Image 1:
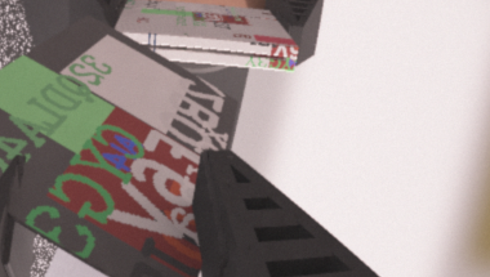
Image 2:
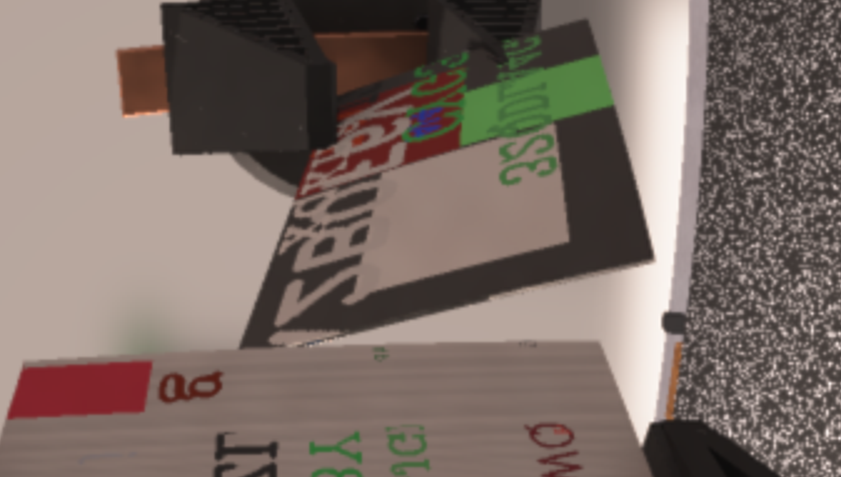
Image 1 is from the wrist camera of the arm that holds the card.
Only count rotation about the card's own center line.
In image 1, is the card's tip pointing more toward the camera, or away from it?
Away

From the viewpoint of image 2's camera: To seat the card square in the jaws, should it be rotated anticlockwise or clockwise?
Clockwise

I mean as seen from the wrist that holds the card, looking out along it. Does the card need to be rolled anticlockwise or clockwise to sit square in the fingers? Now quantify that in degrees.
Anticlockwise, 26 deg
